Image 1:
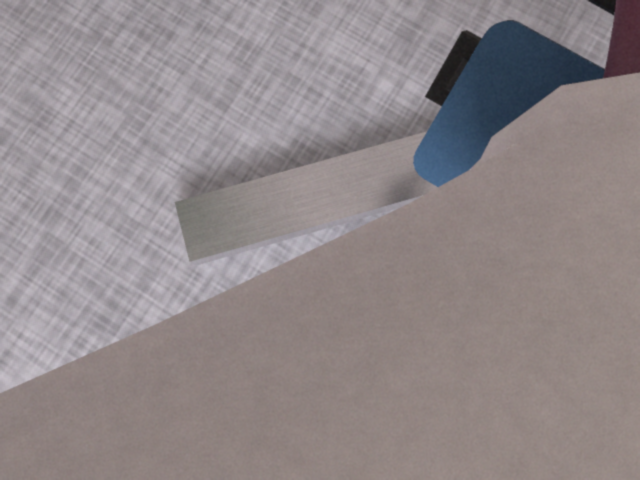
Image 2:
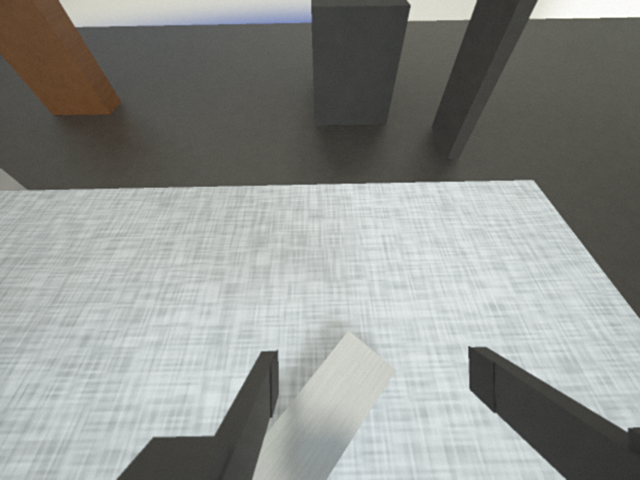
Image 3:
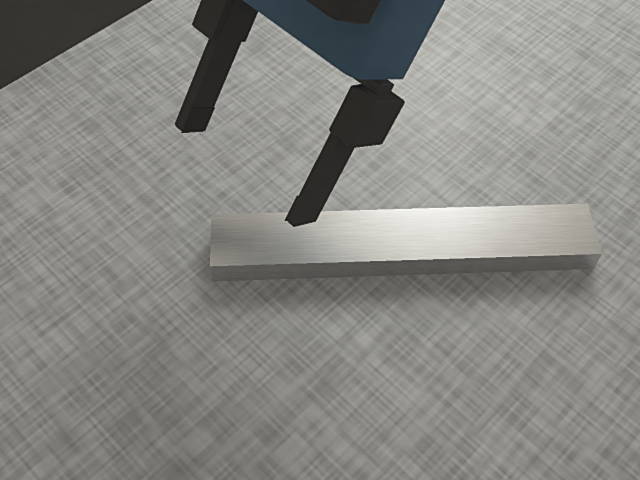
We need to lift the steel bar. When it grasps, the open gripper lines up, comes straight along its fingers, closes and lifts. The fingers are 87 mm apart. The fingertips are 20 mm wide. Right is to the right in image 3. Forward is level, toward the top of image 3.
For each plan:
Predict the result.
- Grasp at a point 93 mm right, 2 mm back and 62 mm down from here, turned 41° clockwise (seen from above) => It's held firmly, and lifts cleanly.
